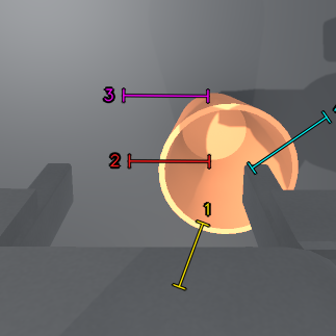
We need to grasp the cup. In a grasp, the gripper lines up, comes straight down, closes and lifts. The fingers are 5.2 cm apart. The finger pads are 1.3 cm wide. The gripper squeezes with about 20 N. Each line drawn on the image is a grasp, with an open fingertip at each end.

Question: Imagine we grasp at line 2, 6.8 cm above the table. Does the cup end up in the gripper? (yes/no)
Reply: yes
